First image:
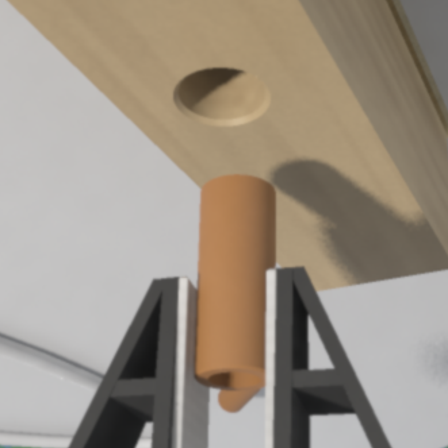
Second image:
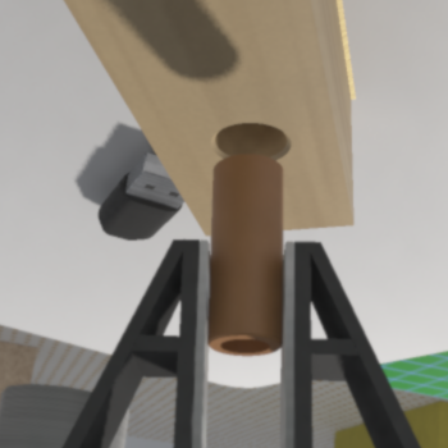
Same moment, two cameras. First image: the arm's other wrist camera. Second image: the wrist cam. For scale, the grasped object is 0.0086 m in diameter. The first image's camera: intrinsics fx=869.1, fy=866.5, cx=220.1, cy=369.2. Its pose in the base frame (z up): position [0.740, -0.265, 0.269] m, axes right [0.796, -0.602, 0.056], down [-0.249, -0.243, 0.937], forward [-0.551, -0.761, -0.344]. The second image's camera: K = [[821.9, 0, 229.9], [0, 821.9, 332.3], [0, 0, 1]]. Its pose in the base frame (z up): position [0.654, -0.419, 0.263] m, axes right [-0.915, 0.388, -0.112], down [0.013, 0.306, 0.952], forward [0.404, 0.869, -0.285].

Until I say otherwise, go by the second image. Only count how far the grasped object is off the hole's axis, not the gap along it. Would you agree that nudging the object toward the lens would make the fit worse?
Yes
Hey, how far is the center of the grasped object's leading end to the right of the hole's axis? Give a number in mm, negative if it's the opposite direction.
-0.3
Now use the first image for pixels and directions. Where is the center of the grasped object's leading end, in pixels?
(238, 193)
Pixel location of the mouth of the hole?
(221, 98)
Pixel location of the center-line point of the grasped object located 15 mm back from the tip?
(235, 316)
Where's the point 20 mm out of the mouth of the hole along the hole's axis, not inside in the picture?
(217, 265)
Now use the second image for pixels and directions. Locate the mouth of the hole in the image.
(251, 144)
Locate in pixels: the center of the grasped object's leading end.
(248, 172)
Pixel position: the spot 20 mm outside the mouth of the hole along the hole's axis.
(248, 284)
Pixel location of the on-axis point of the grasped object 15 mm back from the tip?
(246, 286)
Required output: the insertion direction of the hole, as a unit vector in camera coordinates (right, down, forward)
[0.02, -0.95, 0.31]
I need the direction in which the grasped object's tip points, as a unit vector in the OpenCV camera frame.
[0.02, -0.95, 0.31]
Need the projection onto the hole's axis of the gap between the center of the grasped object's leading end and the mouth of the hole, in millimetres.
8.0
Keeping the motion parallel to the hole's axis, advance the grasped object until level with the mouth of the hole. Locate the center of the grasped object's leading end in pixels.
(249, 115)
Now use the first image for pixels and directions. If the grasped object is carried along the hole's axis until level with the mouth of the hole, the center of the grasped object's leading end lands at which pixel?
(239, 133)
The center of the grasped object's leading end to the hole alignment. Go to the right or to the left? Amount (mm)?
2.1 mm left
